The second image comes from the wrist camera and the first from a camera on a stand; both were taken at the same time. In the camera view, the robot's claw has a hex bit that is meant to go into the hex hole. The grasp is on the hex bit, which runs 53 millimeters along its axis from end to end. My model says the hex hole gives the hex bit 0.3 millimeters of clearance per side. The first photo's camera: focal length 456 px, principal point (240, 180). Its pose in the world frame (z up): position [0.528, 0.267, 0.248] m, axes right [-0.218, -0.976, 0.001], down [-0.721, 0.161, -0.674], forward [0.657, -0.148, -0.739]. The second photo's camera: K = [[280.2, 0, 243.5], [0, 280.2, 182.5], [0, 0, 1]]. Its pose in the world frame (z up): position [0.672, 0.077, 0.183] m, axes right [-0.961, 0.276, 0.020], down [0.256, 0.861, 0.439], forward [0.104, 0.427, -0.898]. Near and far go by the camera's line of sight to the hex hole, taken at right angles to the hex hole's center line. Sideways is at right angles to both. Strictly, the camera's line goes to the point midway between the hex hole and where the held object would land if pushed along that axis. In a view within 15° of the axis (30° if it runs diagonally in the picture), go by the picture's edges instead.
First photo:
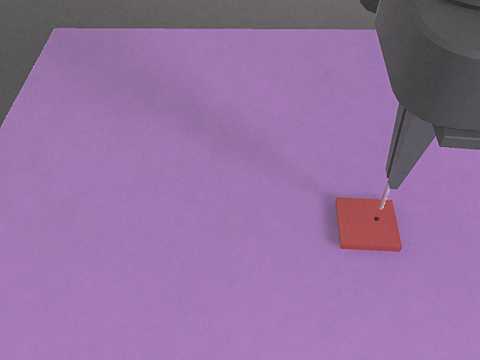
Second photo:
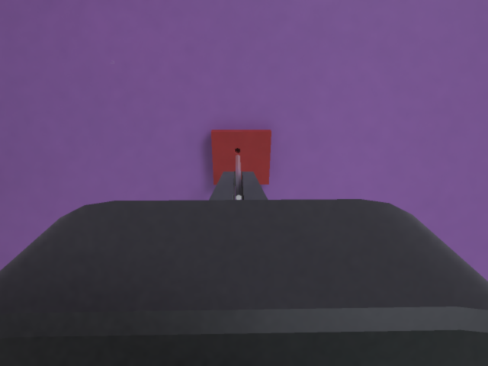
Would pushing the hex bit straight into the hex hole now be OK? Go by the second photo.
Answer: Yes. It's lined up and straight, so slide it straight in.

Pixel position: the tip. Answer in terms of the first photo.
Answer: (380, 208)

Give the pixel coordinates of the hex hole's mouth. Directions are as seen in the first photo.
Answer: (376, 218)

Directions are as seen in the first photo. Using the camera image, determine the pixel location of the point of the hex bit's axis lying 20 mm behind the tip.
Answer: (387, 187)

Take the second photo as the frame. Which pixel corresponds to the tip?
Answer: (237, 156)

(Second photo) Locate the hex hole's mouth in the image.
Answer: (237, 150)

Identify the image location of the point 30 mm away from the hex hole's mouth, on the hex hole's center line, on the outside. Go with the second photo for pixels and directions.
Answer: (237, 168)

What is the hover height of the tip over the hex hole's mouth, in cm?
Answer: 1.1 cm

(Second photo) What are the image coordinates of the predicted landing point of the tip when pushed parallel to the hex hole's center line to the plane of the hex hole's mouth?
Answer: (237, 150)

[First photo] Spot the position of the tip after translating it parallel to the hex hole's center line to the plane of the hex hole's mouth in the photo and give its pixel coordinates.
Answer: (376, 218)
